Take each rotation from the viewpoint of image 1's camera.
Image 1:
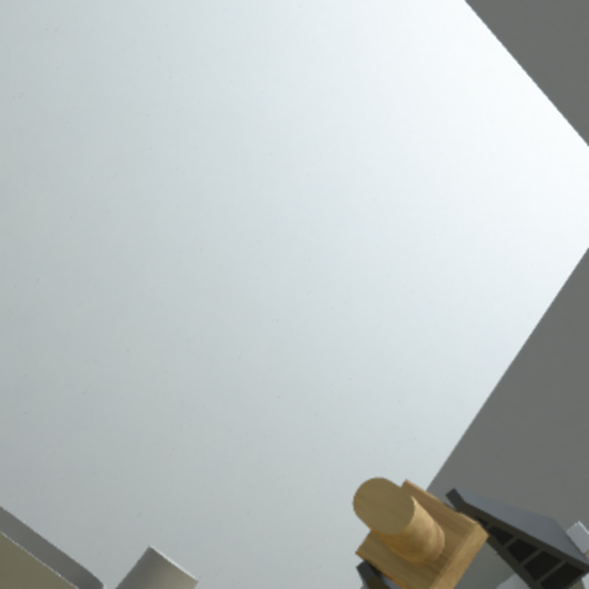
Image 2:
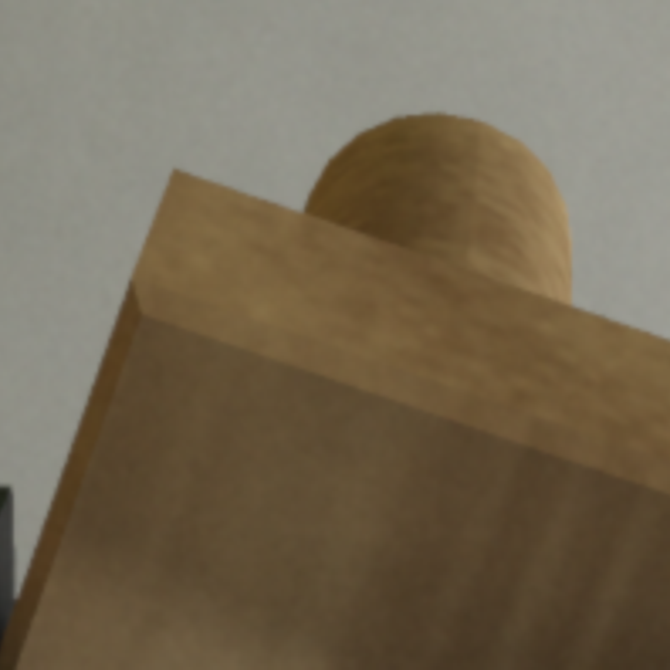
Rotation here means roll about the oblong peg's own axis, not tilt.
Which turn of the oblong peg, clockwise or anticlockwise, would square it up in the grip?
clockwise

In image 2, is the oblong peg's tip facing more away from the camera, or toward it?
away
